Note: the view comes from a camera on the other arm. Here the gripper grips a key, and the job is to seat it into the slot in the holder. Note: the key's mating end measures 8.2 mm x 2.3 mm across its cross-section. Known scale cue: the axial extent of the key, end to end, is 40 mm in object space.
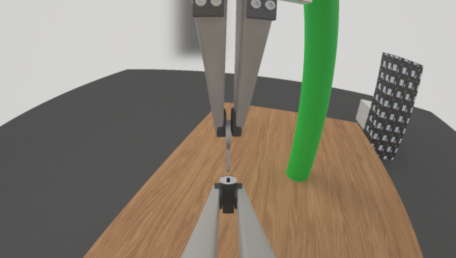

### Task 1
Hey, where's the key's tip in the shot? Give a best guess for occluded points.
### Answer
(228, 171)

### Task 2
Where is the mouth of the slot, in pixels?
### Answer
(228, 179)

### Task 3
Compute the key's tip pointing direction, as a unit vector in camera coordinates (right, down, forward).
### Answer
[0.00, 0.99, 0.15]

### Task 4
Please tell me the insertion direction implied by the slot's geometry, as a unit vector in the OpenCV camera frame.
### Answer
[0.00, 0.98, 0.21]

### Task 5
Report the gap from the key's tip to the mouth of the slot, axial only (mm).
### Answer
9.3 mm

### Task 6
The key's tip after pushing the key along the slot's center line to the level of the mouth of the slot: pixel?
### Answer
(228, 182)

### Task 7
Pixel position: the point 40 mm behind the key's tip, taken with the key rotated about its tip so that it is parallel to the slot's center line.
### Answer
(228, 120)

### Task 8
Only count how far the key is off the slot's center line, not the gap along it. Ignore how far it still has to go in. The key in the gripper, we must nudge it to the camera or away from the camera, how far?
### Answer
Away from the camera, 4.3 mm.

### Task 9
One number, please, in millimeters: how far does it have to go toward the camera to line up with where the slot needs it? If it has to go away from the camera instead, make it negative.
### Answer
-4.3 mm

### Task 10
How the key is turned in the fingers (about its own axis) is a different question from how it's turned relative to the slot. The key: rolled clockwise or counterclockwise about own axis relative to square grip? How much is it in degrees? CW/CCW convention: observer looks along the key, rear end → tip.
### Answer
Unclear from this view: probably between 36 deg clockwise and 8 deg counterclockwise. I'd look again from closer, or from another side.

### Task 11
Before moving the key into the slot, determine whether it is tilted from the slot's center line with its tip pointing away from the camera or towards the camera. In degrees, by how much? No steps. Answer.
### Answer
towards, 4 deg

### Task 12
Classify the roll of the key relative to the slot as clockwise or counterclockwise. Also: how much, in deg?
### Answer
Hard to tell from this view: somewhere between 32 deg clockwise and 12 deg counterclockwise. A closer look or another angle would help.
